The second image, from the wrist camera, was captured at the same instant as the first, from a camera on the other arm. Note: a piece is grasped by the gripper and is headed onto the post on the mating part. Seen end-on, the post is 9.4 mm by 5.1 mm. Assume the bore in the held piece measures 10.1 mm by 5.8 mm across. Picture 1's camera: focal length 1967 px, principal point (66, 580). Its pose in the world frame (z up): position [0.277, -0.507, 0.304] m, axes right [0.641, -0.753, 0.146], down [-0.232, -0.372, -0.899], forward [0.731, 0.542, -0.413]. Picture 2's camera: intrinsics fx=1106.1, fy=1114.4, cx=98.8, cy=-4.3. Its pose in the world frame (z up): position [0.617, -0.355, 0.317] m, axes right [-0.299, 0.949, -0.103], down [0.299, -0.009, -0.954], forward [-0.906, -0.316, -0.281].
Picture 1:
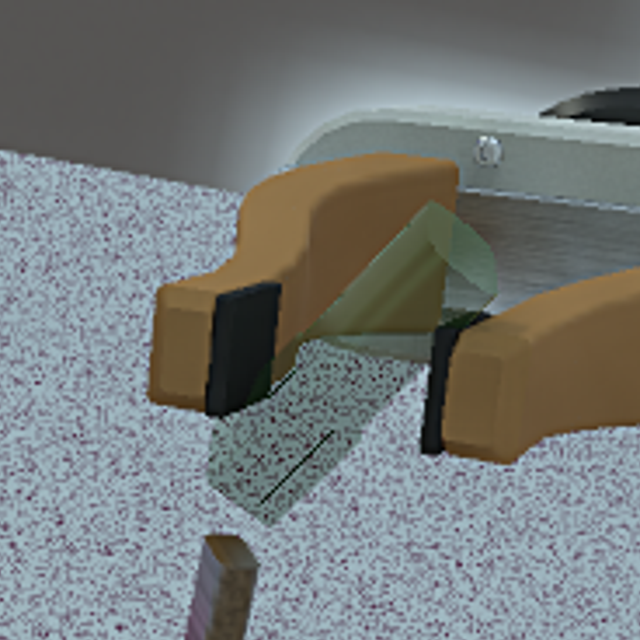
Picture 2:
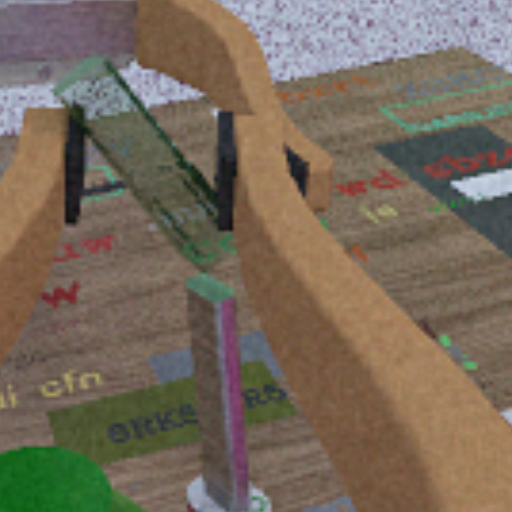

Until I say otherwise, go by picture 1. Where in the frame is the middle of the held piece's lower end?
(241, 474)

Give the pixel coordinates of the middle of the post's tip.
(231, 551)

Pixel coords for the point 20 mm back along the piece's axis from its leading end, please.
(358, 355)

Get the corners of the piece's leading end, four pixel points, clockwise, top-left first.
(213, 419), (277, 465), (272, 531), (204, 483)

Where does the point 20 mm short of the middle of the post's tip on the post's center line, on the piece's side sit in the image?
(264, 387)

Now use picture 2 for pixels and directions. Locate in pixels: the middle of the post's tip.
(210, 287)

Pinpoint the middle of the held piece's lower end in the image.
(212, 244)

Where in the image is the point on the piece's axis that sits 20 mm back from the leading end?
(141, 154)

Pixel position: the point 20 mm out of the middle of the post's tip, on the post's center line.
(201, 180)

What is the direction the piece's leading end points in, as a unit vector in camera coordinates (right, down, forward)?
[0.60, 0.77, 0.20]

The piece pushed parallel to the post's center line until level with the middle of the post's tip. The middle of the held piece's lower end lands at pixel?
(216, 291)

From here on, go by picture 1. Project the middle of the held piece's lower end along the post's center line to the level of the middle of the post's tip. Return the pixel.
(227, 545)

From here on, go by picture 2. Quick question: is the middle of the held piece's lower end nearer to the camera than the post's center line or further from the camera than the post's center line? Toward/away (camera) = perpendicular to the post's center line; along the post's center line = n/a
nearer

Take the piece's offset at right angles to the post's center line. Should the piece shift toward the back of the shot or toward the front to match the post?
Toward the back

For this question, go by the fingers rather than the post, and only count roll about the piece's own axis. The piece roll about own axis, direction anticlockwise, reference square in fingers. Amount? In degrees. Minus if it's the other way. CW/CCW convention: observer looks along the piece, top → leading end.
23.5

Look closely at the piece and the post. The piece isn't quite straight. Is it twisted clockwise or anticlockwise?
clockwise

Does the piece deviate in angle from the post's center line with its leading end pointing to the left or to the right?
right
